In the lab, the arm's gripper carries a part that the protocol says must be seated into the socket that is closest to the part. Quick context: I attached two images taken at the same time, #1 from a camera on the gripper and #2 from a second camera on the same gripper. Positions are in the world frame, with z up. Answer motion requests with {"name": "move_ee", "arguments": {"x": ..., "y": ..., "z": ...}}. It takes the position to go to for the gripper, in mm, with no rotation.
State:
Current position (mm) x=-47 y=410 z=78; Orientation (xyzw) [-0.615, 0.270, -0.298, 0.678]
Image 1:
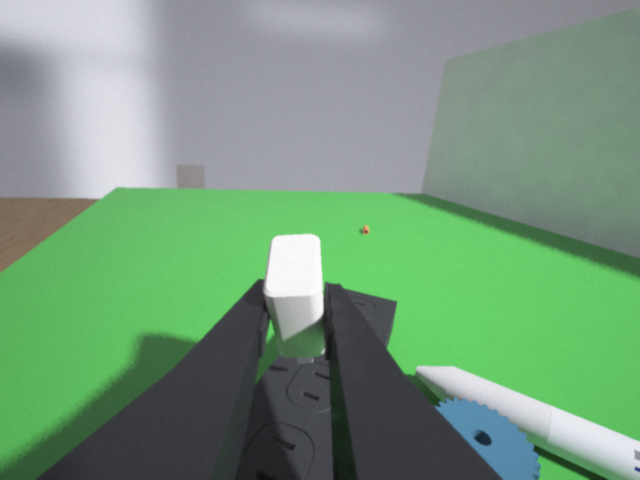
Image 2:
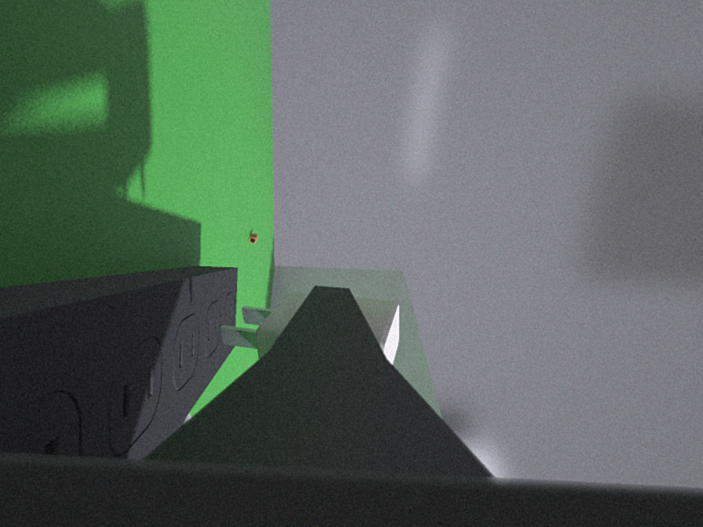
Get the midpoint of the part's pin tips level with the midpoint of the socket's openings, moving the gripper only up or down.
{"name": "move_ee", "arguments": {"x": -47, "y": 410, "z": 65}}
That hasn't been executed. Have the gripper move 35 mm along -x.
{"name": "move_ee", "arguments": {"x": -82, "y": 410, "z": 78}}
